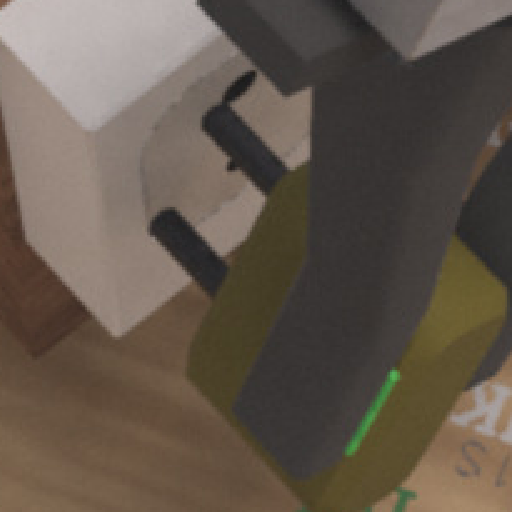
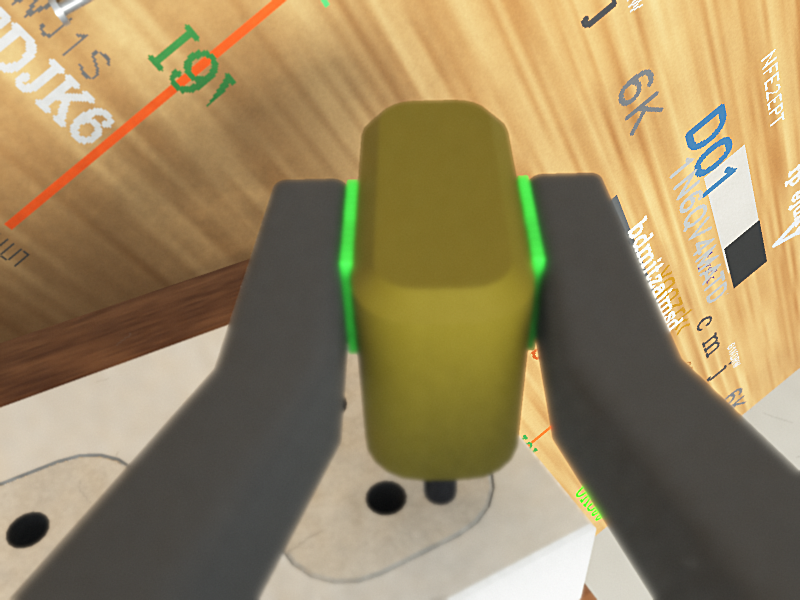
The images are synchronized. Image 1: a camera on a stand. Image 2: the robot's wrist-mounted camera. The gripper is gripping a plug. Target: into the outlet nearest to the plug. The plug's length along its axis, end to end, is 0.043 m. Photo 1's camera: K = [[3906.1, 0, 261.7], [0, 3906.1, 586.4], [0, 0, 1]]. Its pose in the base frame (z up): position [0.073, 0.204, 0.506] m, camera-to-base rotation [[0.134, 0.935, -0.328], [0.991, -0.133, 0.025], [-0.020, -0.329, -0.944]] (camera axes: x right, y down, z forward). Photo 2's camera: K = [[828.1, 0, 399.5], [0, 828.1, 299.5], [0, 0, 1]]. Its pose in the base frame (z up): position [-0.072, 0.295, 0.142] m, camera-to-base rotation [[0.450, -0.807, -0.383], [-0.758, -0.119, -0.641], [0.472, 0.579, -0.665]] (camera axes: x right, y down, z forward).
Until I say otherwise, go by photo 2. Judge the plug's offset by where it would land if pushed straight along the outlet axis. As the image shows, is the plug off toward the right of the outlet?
Yes

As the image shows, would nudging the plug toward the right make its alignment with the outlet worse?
Yes

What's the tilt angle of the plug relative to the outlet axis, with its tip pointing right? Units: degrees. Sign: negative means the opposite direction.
0

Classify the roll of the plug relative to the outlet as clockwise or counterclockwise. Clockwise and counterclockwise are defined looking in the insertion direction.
clockwise
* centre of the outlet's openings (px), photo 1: [241, 122]
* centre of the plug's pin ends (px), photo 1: [185, 166]
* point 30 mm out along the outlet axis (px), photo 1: [401, 292]
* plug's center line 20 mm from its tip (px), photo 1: [293, 281]
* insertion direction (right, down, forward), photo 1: [-0.65, -0.72, 0.26]
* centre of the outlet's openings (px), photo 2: [355, 449]
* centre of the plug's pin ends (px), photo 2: [438, 437]
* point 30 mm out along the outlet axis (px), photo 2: [339, 292]
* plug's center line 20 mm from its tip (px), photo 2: [438, 336]
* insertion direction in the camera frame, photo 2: [0.03, 0.74, 0.67]
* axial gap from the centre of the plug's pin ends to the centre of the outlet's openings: 2.2 mm
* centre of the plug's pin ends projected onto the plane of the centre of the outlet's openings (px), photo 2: [438, 446]
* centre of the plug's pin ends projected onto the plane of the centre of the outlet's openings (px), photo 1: [173, 153]
